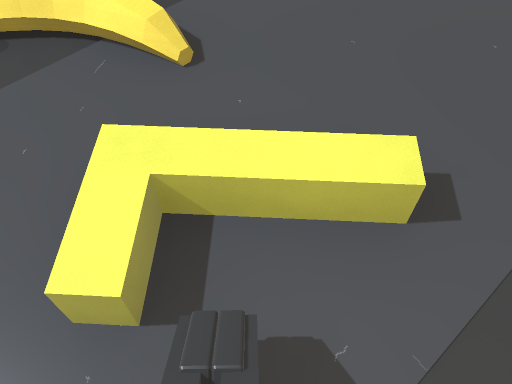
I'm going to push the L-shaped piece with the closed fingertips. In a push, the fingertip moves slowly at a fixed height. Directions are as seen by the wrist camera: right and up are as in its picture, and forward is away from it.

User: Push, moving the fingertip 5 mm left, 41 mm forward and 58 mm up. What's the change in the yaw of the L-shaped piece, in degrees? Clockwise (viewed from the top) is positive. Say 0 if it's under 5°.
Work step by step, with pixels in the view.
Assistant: The push goes from (219, 348) to (216, 155).
In the view, it goes mostly up.
The center of mass is at (219, 193). Projected to the push's height, it's at (218, 187).
The push's line passes through the center of mass.
Pushing up, through the center of mass, slides it with almost no turn.
Answer: 0

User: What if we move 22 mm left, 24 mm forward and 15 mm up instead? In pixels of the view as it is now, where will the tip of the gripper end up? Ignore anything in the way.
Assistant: (160, 280)

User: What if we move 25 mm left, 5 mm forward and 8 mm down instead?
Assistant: (137, 371)

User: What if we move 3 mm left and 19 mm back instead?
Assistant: (202, 375)

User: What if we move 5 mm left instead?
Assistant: (200, 348)
